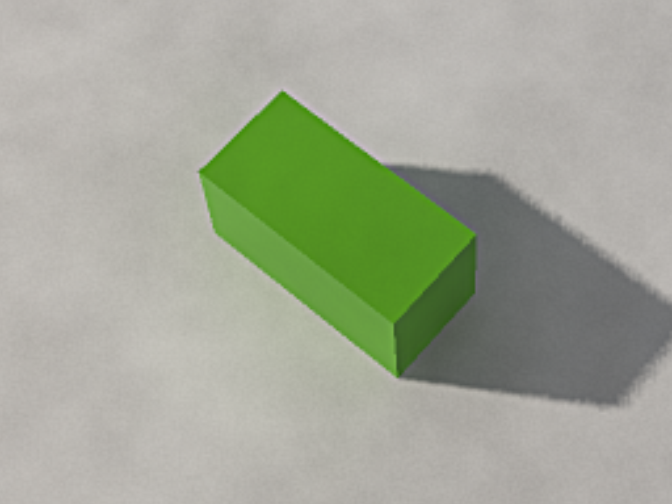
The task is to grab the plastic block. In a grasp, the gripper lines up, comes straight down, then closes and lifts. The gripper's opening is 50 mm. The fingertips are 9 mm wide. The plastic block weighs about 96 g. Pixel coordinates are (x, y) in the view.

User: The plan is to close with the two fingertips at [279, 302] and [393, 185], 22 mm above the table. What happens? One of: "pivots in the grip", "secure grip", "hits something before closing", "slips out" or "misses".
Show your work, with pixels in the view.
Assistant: Way in: clear.
The fingers overlap it by 18 mm from their tips.
Width at the pads: 35 mm
Once gripped, the pads press on it head-on.
Weight: about 96 g
Center of mass: [339, 233], 2 mm horizontally from the middle of where it's gripped
The pads can hold that.
Answer: secure grip
